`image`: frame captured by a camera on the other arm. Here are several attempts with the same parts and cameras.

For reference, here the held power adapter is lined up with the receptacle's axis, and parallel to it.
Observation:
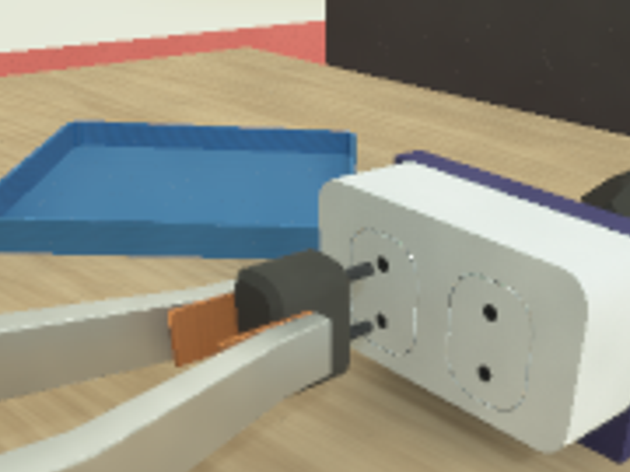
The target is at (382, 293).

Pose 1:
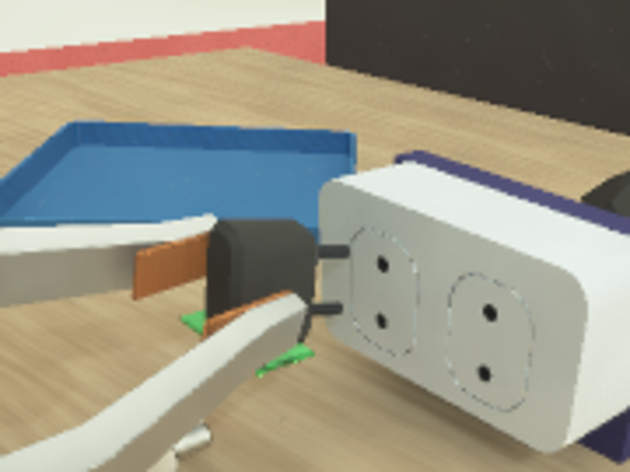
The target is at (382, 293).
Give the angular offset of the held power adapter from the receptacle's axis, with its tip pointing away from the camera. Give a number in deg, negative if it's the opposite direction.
-5
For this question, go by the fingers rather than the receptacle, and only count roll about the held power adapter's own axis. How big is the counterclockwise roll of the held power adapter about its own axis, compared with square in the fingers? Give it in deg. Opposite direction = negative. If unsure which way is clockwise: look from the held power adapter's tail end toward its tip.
+20
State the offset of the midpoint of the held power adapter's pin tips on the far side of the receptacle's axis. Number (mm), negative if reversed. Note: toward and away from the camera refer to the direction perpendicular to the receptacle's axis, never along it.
+13.7
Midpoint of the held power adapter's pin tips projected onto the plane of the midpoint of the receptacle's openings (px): (349, 278)

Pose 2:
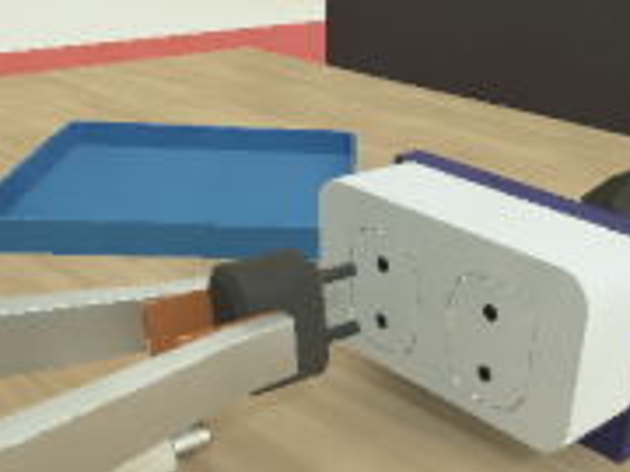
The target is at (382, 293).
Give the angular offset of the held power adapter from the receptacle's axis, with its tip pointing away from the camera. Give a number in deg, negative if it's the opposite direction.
-8
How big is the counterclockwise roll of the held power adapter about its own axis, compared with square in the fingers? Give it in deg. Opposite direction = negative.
+3
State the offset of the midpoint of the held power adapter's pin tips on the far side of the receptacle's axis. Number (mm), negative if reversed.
+2.9
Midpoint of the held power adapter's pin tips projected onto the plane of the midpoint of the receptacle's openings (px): (375, 291)

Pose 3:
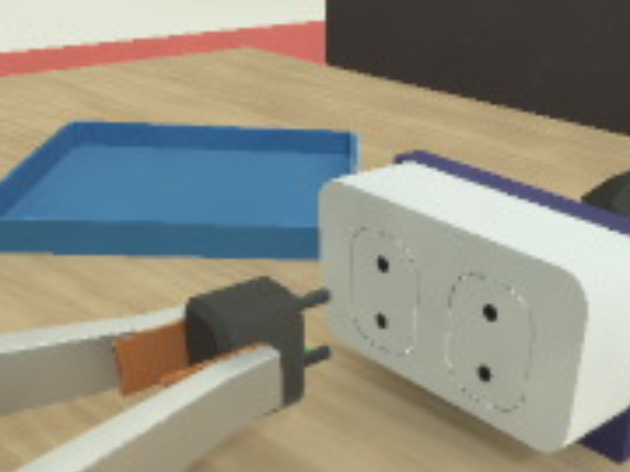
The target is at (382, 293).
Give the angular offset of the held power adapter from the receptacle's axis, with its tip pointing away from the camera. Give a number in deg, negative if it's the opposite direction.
-1
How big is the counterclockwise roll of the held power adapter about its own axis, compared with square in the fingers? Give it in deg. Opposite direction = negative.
0
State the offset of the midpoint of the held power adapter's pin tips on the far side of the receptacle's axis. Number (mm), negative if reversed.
+4.6
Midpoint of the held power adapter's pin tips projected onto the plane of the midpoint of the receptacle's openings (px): (377, 305)

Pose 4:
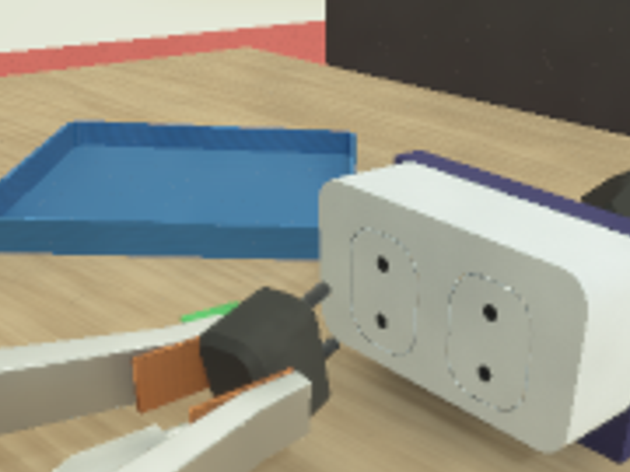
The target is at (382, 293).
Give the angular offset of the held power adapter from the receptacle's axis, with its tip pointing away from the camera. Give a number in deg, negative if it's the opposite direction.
+6
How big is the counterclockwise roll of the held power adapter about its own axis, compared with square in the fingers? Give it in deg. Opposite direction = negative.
+4
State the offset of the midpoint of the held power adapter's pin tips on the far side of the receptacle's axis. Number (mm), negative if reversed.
-2.6
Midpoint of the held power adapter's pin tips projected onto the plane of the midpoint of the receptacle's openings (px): (388, 294)

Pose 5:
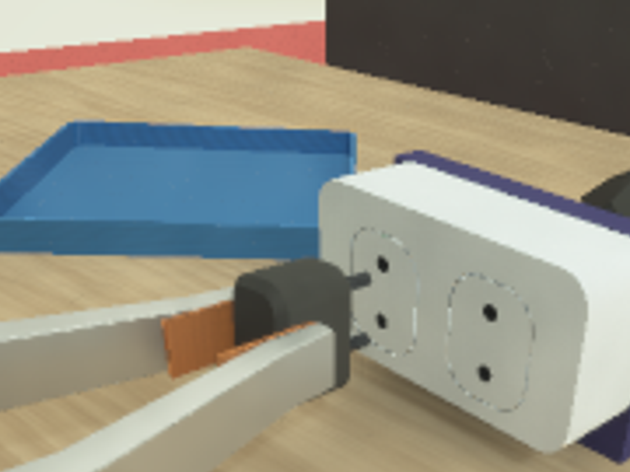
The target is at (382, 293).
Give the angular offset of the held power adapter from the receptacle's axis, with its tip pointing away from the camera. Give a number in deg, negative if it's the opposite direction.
+6
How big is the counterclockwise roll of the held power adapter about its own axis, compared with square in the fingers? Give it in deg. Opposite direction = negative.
+3
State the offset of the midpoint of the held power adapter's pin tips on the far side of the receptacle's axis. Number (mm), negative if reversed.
-4.5
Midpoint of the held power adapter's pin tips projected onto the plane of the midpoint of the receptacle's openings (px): (394, 299)
